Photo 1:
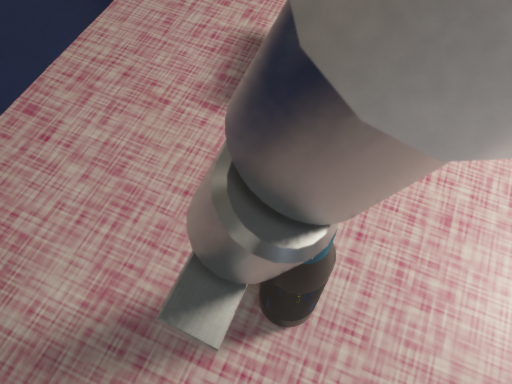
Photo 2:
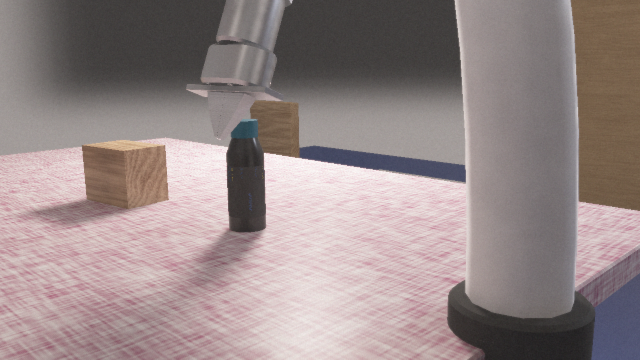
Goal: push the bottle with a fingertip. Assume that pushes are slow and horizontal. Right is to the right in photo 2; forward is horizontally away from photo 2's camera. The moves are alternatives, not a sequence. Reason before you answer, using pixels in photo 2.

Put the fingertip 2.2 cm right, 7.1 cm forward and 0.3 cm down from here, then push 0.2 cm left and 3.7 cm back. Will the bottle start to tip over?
Center of mass: [246, 180]
Path: [250, 133] to [244, 137]
The push is 9.5 cm up, and the edge of the base is 1.9 cm past the center of mass.
Tipping takes table friction over about 0.2, and most tables have more.
Answer: Yes

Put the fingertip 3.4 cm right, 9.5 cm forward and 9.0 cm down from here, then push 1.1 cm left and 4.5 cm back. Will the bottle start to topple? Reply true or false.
Center of mass: [246, 180]
Path: [265, 205] to [251, 216]
The push is 0.9 cm up, and the edge of the base is 1.9 cm past the center of mass.
Tipping takes table friction over about 2.1, and most tables have less.
Answer: false
